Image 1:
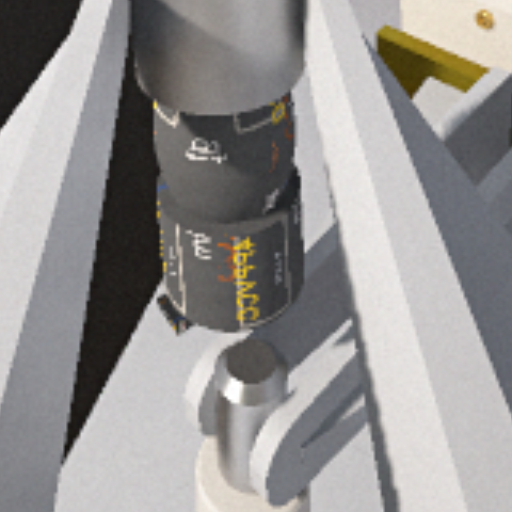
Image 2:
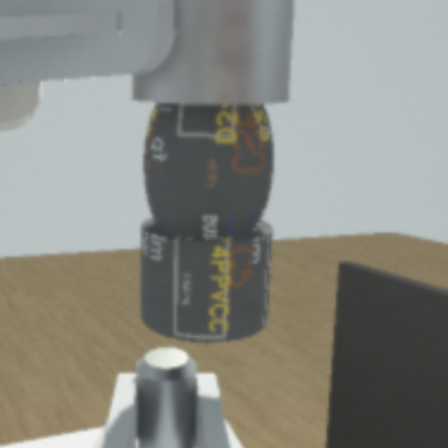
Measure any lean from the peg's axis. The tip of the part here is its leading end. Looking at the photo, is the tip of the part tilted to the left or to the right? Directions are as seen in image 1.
To the right.
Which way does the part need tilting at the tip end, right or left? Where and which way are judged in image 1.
Left
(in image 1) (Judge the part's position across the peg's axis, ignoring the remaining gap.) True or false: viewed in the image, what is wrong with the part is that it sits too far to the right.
False
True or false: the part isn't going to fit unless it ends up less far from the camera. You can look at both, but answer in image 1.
True
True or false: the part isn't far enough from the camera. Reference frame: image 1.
False
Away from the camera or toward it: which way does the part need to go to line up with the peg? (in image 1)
toward
